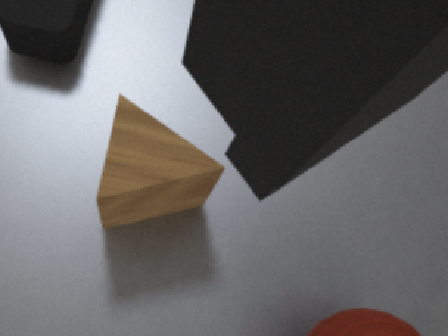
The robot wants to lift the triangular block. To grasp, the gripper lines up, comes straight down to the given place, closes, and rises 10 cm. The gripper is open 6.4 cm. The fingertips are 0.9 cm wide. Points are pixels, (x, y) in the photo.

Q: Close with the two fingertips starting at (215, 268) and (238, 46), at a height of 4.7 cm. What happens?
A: The fingers miss it, and close on air.
